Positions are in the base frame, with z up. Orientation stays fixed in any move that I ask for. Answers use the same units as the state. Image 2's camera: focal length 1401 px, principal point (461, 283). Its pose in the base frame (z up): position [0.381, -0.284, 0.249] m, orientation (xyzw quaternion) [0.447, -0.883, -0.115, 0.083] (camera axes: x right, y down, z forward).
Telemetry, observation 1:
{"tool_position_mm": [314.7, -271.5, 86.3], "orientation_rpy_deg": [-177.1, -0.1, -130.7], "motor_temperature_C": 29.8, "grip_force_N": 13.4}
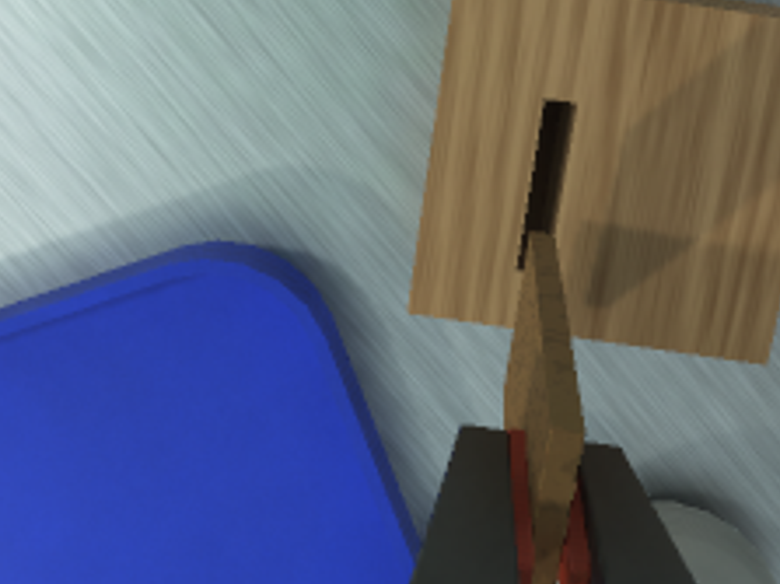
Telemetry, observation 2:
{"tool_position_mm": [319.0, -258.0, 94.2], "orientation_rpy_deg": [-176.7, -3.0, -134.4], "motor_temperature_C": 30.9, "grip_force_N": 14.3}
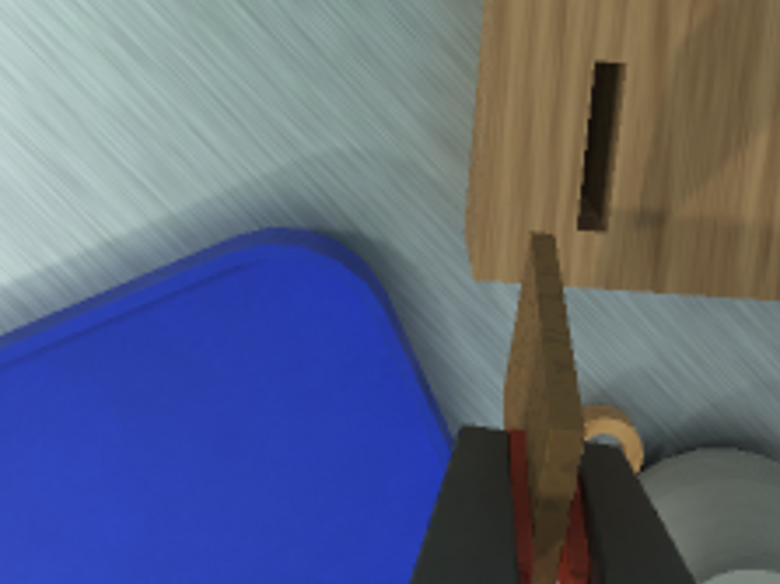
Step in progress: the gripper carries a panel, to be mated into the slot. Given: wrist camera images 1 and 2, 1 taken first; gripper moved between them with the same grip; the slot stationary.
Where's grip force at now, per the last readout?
14.3 N
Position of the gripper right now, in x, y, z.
[319.0, -258.0, 94.2]
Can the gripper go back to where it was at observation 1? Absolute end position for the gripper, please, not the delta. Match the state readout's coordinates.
[314.7, -271.5, 86.3]
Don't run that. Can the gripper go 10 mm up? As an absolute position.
[319.0, -258.0, 104.2]
